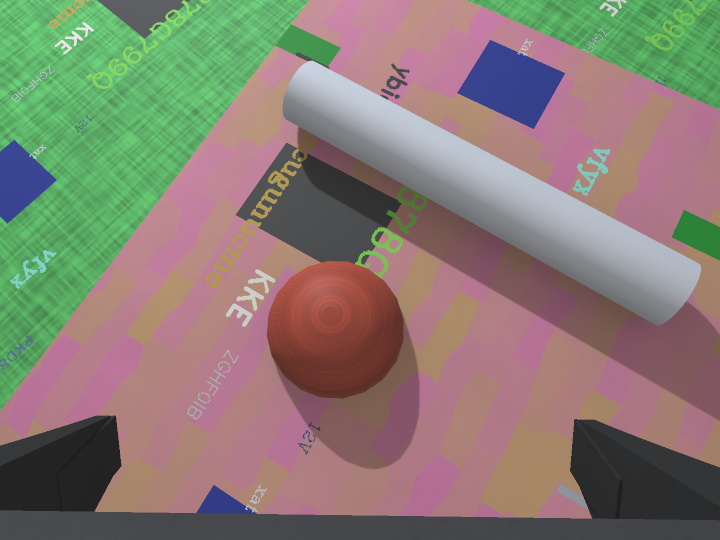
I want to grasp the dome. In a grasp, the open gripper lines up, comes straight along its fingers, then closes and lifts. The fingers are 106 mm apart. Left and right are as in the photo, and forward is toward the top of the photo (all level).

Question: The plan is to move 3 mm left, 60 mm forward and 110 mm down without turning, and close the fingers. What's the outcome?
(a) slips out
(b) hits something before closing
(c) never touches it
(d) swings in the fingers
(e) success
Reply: e

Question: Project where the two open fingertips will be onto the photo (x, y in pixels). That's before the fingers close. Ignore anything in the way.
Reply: (236, 305) and (468, 306)

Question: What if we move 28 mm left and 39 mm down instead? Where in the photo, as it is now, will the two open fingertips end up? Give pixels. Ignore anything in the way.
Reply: (85, 441) and (433, 445)

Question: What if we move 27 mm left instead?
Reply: (7, 441) and (455, 446)
